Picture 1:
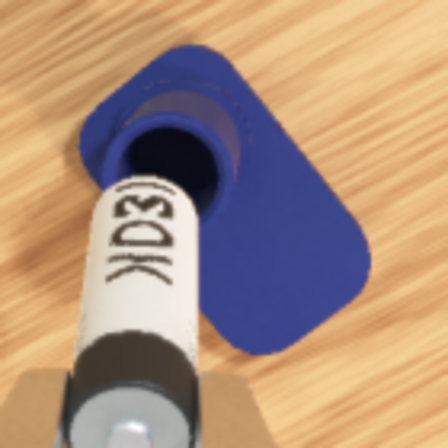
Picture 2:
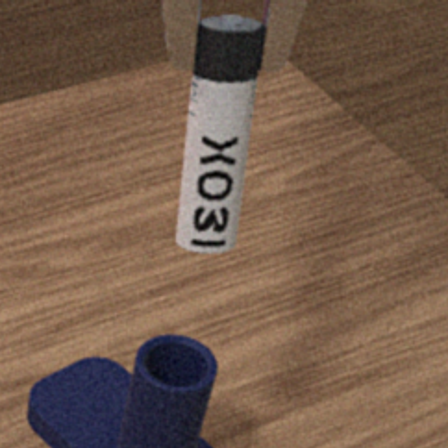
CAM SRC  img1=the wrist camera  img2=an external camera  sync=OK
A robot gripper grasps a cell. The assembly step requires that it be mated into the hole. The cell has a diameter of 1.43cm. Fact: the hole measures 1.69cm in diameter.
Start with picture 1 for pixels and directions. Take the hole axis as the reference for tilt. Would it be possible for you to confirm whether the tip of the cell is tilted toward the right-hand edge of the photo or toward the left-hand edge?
It is tilted toward the left-hand edge.

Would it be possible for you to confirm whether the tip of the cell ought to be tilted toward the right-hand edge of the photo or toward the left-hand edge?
It ought to be tilted toward the right-hand edge.

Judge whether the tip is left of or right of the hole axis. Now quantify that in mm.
0 mm

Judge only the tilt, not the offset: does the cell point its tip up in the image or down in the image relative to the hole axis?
Up
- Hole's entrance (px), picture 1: (166, 178)
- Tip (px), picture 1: (144, 222)
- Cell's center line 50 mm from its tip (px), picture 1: (130, 437)
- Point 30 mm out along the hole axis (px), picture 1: (150, 212)
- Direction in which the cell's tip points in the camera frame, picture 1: [0.02, -0.55, 0.83]
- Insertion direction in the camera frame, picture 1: [0.08, -0.29, 0.95]
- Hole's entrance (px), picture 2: (177, 361)
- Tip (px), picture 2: (205, 243)
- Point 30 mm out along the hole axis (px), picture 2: (198, 272)
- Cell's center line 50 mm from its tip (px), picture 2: (230, 23)
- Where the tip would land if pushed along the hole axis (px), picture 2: (176, 362)
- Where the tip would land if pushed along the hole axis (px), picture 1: (167, 176)
